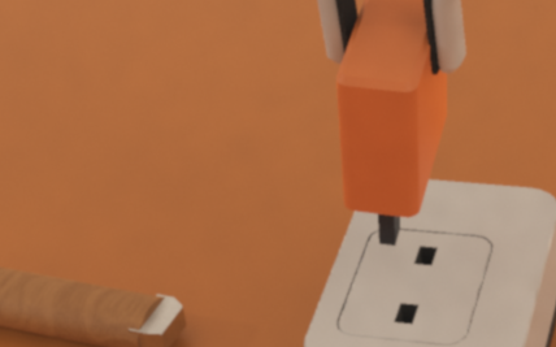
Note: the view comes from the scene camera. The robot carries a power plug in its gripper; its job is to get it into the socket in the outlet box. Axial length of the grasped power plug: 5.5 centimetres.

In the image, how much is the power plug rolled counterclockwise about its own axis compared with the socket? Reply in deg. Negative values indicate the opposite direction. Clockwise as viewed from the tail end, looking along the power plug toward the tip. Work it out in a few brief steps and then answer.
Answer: Across its tip, its midline runs from (390, 206) to (406, 208)
Matched to the socket, that would run from (390, 206) to (406, 209)
So it's rolled about 2° counterclockwise
Final answer: 2
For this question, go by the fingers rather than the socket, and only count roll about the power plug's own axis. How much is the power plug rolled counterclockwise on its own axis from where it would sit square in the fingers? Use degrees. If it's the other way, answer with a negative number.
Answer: 6
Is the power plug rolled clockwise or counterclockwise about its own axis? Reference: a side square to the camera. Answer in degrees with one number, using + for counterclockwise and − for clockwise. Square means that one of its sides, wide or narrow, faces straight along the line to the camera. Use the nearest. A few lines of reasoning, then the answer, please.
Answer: Across its tip, its midline runs from (390, 206) to (406, 208)
Square to the camera, that would run from (390, 208) to (406, 207)
So it's rolled about 12° clockwise
Final answer: -12
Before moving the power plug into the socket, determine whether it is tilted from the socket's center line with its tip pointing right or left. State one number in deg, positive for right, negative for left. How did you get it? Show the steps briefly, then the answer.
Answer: Tip at (398, 207)
50 mm back along its center line: (393, 44)
If it were straight, that would be at (379, 39)
The difference has a component of 13.7 px right
At about 4.37 px/mm, that's 13.7 / 4.37 = 3.1 mm
Its tail end leans asin(3.1 / 50) = 4° that way, so its tip points left
Final answer: -4
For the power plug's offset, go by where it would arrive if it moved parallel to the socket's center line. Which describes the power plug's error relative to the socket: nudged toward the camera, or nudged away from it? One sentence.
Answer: It's nudged away from the camera.
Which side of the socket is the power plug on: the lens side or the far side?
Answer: the far side
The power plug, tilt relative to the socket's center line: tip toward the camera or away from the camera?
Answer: Away
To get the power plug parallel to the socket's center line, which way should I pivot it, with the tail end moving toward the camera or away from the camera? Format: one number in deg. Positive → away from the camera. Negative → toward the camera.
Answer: 3
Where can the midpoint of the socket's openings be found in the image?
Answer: (416, 284)
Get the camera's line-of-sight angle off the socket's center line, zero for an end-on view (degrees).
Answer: 48 degrees
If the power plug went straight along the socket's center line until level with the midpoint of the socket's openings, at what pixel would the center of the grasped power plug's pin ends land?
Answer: (404, 258)
